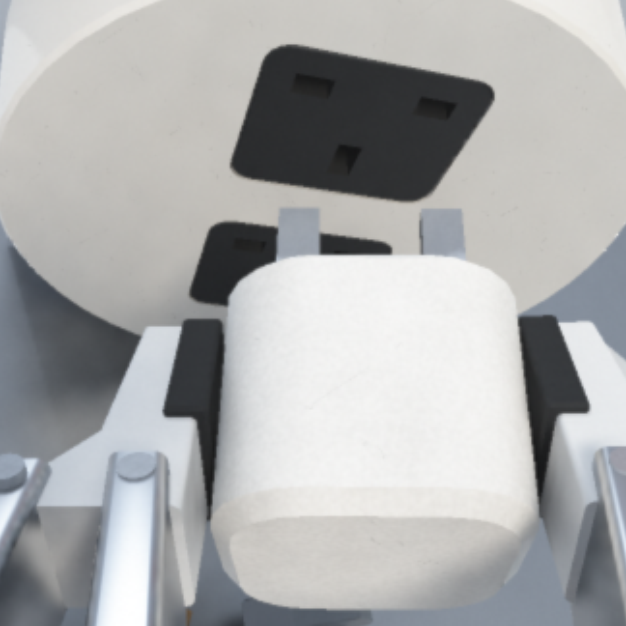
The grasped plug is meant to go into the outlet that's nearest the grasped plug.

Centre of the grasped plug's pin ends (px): [368, 253]
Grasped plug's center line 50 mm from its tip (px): [371, 535]
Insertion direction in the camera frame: [-0.05, -0.92, 0.38]
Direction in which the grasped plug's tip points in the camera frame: [0.01, -0.87, 0.49]
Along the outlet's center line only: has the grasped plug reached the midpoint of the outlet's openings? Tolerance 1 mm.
No
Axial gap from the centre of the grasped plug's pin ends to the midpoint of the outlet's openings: 26 mm
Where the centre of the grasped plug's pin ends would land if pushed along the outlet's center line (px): [358, 128]
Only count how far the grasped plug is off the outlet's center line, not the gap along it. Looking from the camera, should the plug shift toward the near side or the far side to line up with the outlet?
Far side
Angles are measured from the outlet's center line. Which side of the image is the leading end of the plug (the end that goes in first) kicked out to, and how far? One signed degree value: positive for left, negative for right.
-3°
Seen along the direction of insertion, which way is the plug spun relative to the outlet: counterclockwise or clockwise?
It's spun counterclockwise.
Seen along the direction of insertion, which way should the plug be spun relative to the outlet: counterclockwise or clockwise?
It should be spun clockwise.
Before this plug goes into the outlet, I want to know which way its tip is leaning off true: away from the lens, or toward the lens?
Away from the lens
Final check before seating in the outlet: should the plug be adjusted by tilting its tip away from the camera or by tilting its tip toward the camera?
It should be adjusted by tilting its tip 7° toward the camera.
